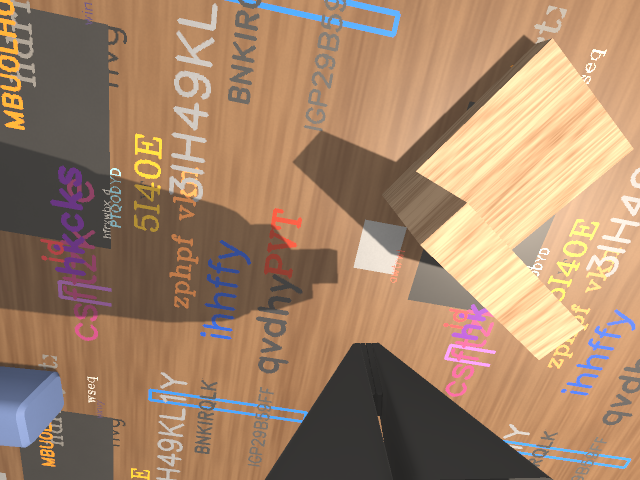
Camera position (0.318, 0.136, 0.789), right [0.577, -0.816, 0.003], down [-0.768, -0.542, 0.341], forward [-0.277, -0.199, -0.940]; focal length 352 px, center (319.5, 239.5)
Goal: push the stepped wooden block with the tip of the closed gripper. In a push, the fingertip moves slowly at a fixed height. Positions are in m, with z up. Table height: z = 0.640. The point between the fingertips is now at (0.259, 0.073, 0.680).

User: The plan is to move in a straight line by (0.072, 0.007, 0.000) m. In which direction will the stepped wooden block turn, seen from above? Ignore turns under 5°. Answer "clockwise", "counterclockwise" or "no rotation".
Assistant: clockwise

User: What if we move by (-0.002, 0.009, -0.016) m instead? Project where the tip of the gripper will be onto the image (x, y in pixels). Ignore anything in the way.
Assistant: (339, 319)

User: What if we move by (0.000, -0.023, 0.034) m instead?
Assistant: (441, 463)

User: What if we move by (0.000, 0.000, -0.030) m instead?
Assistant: (357, 310)
